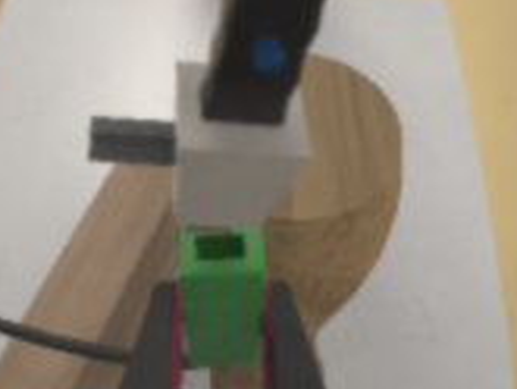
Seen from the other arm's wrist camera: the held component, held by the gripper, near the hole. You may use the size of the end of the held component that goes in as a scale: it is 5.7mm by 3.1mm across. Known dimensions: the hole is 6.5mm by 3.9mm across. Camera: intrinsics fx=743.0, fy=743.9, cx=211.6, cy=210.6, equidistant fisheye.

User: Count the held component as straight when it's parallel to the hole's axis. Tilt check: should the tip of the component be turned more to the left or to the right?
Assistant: right
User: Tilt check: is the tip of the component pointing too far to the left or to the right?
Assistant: left
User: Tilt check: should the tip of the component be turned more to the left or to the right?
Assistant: right
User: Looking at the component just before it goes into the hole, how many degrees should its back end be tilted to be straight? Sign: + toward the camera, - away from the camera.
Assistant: -3°
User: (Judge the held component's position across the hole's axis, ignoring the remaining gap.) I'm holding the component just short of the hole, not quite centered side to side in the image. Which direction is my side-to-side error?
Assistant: Leftward.
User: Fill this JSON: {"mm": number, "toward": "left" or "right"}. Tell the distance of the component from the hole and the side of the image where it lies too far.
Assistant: {"mm": 1.6, "toward": "left"}
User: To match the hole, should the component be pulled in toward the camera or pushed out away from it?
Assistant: Pulled in
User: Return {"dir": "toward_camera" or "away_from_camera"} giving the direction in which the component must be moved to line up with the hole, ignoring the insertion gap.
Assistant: {"dir": "toward_camera"}
